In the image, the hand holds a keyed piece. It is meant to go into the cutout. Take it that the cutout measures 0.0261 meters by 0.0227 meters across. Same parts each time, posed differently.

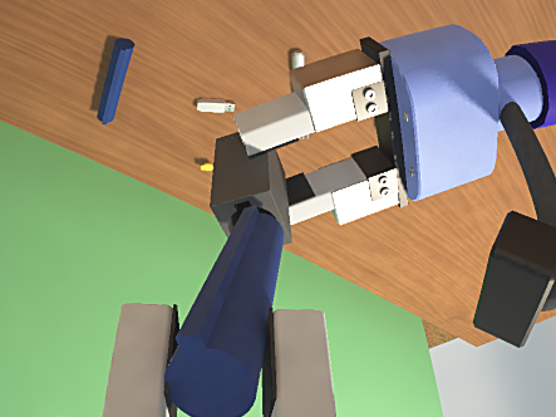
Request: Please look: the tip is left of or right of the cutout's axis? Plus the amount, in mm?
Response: right, 3 mm

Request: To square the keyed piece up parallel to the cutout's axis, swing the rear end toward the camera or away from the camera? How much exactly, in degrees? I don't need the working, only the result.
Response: away, 27°

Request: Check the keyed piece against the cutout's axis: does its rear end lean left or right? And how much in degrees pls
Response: left, 7°
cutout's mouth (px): (252, 225)

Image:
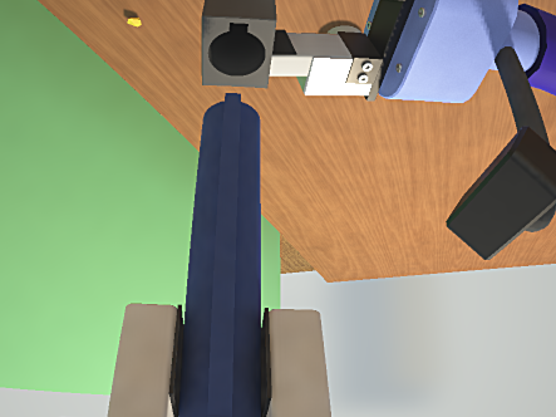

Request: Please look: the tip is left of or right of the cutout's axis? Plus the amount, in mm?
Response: left, 1 mm

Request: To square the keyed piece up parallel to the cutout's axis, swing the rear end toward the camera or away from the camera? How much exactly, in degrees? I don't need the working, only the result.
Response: 0°

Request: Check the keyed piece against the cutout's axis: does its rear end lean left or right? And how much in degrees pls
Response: 0°
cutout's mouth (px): (236, 54)

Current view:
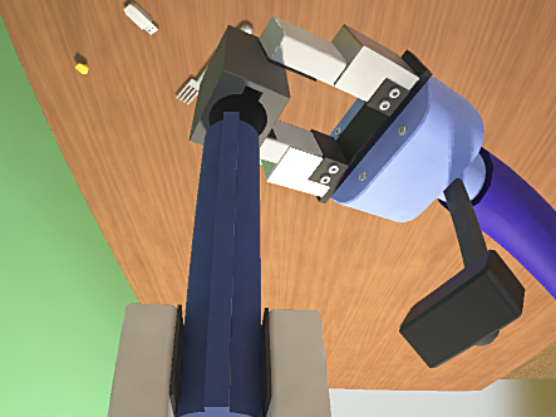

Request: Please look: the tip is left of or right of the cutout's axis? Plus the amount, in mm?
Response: left, 2 mm

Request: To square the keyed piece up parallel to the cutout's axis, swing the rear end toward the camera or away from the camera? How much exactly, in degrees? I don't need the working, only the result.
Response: toward, 6°

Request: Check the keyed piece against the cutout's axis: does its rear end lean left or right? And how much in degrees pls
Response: 0°
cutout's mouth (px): (238, 119)
